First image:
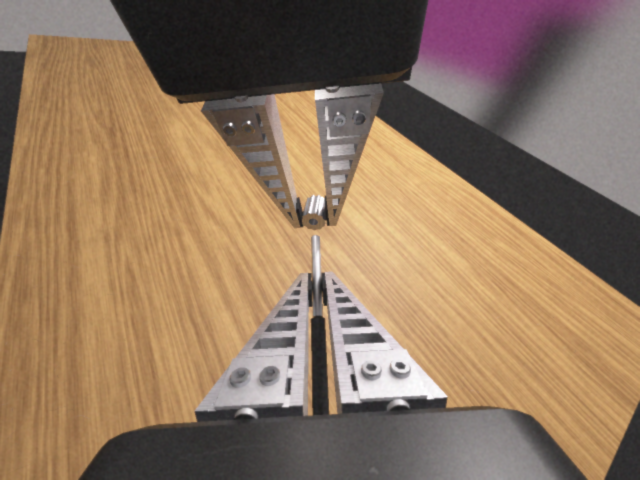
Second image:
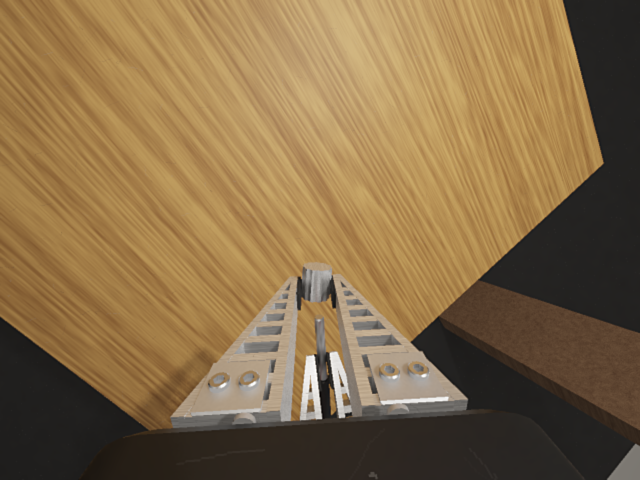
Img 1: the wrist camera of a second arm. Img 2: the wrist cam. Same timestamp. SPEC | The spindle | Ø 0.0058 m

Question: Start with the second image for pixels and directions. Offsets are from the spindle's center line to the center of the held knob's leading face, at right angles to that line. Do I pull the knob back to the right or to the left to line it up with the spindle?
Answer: right
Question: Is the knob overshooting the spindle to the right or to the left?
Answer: left
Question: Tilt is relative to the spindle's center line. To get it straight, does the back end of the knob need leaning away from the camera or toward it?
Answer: Toward the camera
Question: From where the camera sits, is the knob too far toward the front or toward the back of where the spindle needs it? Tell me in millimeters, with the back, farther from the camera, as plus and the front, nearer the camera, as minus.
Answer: +3 mm
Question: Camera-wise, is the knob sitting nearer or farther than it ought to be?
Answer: farther
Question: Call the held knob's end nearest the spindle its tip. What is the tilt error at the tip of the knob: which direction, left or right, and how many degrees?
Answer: Left, 8°
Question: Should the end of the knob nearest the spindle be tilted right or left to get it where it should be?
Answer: right
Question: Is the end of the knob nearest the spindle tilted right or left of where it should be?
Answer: left
